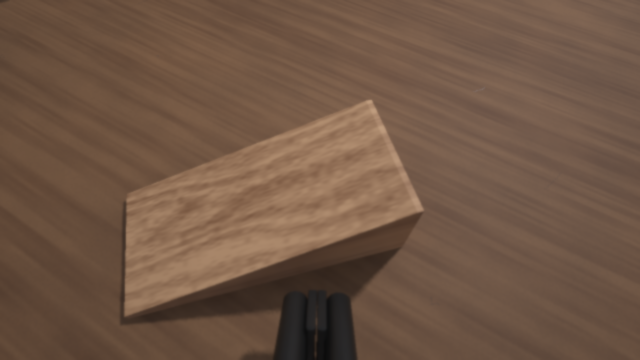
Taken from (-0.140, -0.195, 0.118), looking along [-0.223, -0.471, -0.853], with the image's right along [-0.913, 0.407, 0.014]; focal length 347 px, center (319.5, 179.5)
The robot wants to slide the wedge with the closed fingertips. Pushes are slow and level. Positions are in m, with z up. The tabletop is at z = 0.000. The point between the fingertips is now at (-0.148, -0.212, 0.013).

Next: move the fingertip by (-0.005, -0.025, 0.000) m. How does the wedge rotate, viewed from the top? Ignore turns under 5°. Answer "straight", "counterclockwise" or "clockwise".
straight

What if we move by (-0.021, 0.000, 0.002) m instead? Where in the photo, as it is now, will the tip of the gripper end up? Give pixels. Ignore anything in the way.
(382, 283)

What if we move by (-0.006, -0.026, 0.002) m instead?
(301, 227)
